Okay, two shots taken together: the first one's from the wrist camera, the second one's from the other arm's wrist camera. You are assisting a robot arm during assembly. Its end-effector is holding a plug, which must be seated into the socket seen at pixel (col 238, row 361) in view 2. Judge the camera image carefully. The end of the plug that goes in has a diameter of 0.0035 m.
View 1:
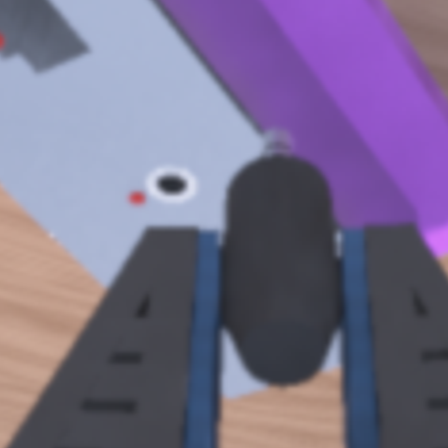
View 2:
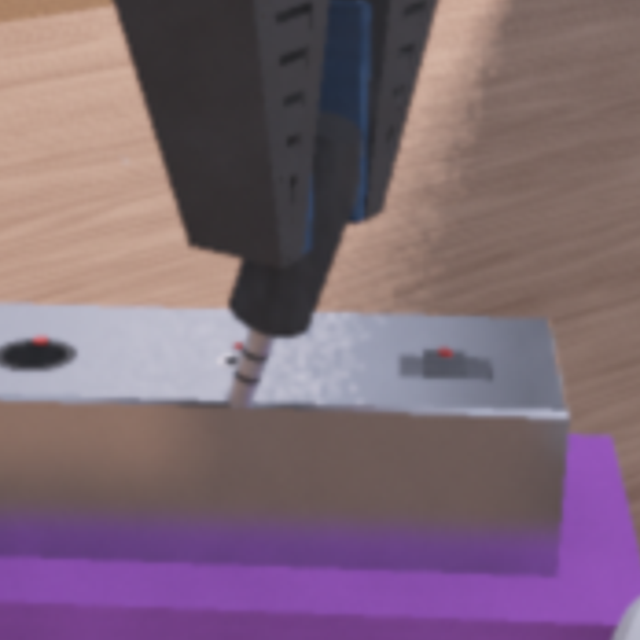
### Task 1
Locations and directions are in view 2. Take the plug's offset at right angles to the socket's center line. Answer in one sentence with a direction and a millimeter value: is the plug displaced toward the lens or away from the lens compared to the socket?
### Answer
It is displaced 14.3 mm toward the lens.
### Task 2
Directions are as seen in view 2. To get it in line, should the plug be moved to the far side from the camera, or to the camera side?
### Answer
To the far side from the camera, 14.3 mm.
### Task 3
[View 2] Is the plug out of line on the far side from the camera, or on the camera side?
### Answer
On the camera side, 14.3 mm.
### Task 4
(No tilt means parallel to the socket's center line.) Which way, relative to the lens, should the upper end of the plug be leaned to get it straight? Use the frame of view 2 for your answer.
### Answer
Away from the lens
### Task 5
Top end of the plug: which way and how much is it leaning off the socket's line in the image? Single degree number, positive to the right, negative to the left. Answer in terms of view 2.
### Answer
16°
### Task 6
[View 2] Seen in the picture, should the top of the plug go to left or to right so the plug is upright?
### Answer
left
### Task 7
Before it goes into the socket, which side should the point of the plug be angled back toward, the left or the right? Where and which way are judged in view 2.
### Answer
It should be angled back toward the right.
